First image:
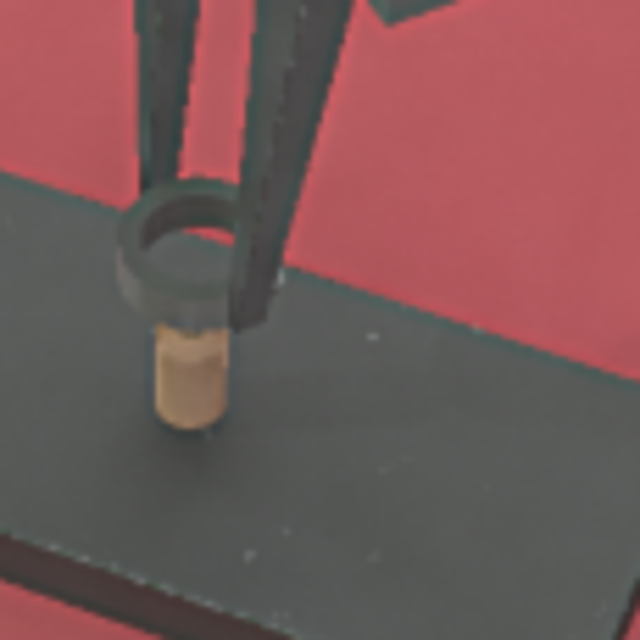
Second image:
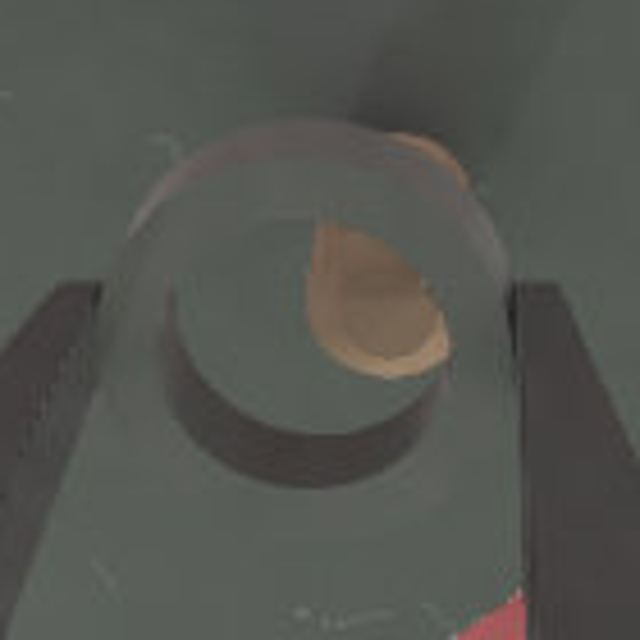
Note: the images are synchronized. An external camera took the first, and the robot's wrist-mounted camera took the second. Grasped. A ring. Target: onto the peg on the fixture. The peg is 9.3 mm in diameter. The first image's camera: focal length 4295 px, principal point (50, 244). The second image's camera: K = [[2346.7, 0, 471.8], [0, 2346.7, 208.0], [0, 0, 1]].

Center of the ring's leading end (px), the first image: (198, 271)
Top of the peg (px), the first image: (191, 322)
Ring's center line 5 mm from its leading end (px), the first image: (199, 245)
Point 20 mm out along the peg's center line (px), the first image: (194, 226)
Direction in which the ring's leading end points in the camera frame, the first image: [0.00, 0.66, 0.75]
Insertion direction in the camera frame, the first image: [0.01, 0.62, 0.79]
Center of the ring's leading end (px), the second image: (315, 307)
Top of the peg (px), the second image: (388, 316)
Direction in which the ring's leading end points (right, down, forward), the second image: [0.04, -0.35, 0.94]
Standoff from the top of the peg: 5.0 mm
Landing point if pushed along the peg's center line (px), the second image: (321, 269)
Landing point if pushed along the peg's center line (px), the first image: (198, 294)

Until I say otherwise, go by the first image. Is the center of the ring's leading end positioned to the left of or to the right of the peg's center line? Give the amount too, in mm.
Right, 0.7 mm

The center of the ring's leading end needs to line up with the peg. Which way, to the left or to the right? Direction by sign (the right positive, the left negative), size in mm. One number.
-0.7

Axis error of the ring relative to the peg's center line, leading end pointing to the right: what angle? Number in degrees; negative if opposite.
0

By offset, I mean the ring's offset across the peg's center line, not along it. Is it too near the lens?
No

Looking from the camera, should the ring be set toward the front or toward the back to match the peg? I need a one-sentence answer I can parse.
It should be set toward the front.

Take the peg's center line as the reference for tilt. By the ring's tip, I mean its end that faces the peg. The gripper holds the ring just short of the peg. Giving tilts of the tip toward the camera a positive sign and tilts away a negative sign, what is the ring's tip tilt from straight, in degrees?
+3°

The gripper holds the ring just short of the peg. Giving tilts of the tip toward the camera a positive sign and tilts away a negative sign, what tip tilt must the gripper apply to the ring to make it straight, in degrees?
-3°

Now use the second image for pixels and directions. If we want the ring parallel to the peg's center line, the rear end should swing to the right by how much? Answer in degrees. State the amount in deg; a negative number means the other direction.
+3

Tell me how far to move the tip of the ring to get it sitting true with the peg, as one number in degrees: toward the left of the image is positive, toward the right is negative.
3°
